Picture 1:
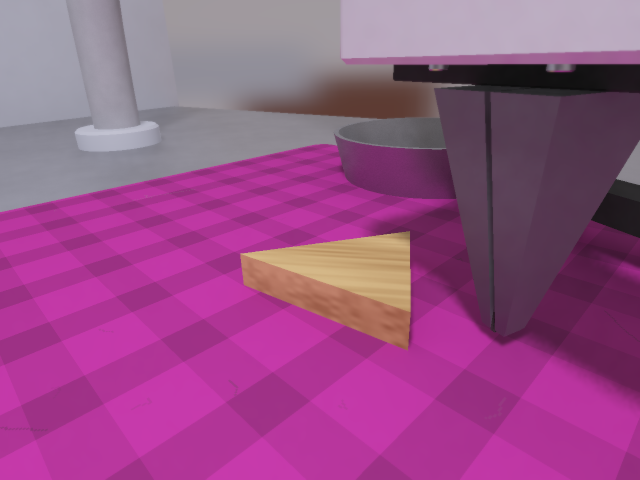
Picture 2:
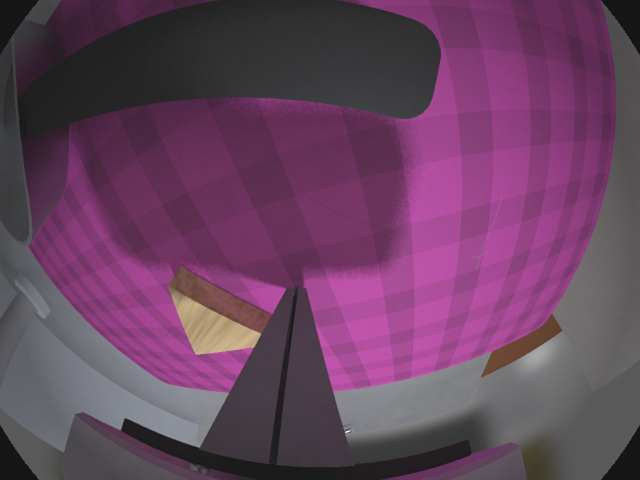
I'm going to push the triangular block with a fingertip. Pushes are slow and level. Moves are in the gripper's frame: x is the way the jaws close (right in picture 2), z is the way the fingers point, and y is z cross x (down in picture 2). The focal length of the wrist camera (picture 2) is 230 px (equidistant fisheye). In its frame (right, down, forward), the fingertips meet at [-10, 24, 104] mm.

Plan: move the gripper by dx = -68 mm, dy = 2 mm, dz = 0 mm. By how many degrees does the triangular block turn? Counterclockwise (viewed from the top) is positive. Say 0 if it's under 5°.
30

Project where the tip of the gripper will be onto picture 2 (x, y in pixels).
[174, 288]

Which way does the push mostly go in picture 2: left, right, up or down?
left
